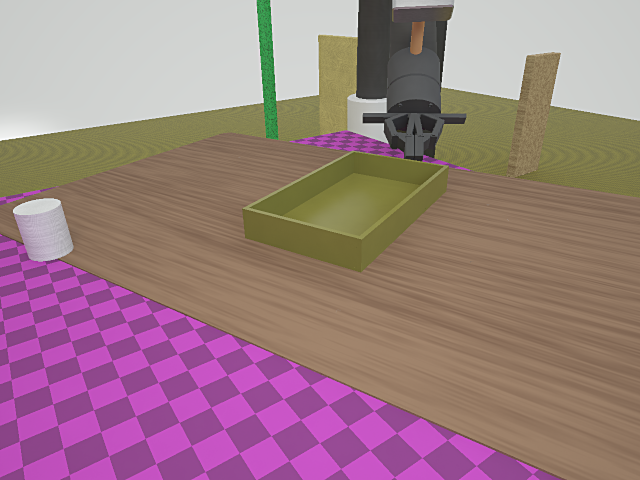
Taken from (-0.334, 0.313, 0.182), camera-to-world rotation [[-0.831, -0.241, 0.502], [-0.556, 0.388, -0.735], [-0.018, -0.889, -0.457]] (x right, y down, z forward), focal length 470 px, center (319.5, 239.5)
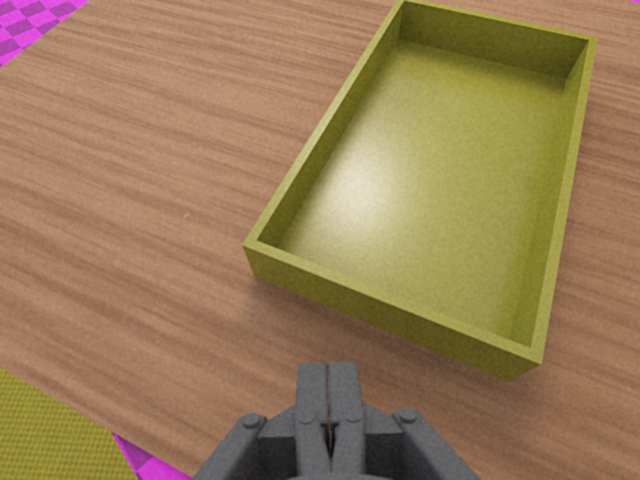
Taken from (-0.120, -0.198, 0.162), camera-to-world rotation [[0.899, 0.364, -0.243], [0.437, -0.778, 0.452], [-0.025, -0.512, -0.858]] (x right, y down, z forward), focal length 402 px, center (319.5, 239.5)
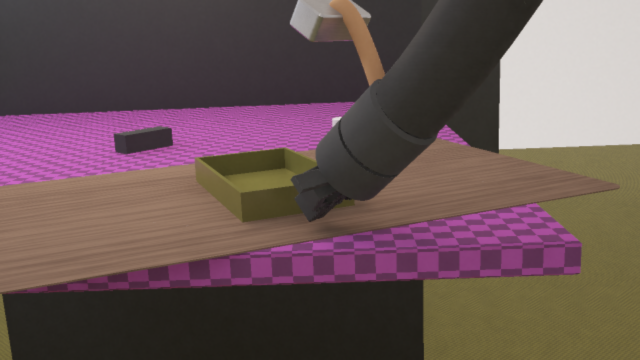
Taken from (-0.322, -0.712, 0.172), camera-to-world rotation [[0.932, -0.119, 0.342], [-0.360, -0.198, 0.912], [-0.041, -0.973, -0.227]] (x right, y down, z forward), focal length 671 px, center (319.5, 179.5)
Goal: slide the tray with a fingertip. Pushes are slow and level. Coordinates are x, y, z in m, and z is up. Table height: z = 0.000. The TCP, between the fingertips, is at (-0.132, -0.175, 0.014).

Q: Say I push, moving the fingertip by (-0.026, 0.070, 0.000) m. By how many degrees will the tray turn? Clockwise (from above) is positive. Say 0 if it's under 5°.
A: 10

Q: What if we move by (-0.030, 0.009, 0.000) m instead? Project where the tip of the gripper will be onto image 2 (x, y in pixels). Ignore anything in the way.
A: (266, 332)

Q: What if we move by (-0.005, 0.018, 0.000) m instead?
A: (337, 341)

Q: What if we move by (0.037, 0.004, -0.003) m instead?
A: (433, 435)
